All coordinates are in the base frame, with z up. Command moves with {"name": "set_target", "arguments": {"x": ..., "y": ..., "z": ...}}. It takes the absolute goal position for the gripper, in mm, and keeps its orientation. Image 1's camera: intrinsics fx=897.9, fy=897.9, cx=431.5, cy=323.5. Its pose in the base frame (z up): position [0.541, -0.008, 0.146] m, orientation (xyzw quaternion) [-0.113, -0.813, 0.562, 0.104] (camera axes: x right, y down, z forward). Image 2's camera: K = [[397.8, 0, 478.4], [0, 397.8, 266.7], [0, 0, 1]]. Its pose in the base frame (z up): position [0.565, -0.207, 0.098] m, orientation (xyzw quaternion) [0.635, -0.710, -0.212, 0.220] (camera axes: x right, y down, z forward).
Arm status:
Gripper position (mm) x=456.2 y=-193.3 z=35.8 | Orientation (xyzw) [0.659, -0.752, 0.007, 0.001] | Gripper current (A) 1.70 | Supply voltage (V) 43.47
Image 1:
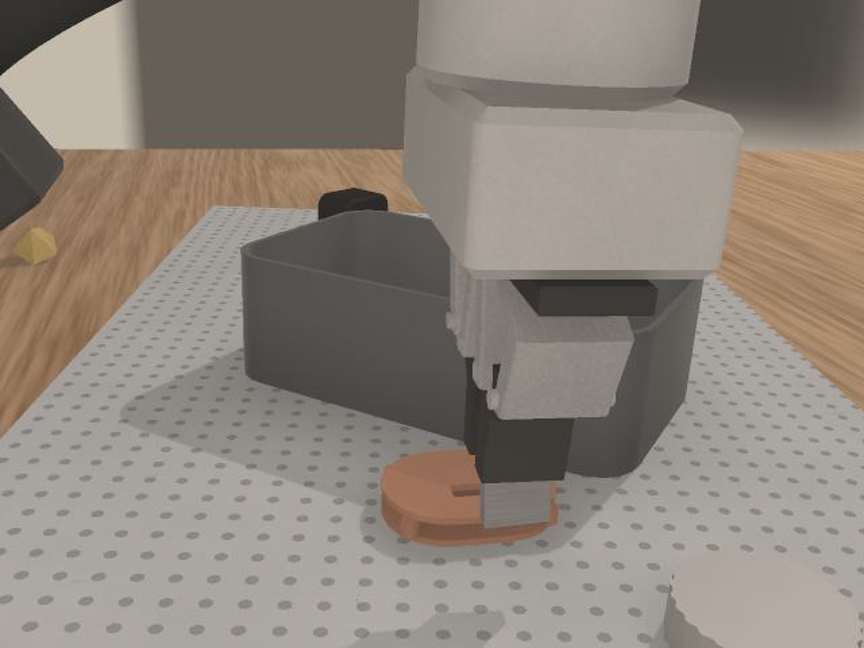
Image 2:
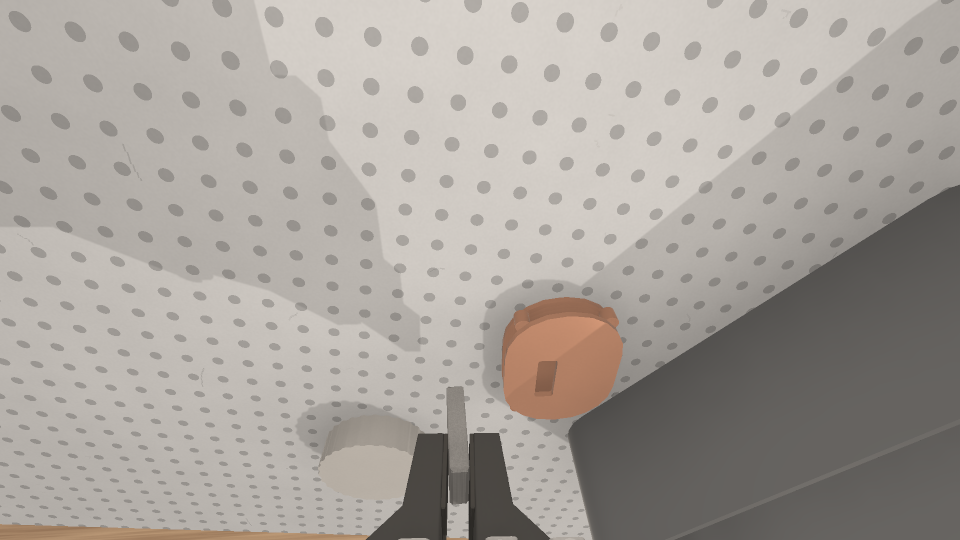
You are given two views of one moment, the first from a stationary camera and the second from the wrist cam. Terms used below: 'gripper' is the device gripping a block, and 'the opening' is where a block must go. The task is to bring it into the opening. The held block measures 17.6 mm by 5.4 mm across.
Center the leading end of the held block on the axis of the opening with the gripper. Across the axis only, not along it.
{"name": "set_target", "arguments": {"x": 453.0, "y": -224.5, "z": 35.8}}
